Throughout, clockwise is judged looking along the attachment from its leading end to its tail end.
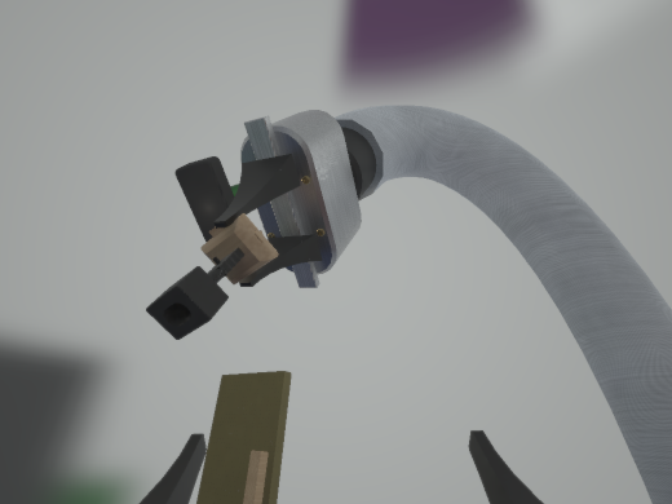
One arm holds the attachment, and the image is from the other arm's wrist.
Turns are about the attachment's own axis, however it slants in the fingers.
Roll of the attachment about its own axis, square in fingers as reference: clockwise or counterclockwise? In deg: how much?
counterclockwise, 24°
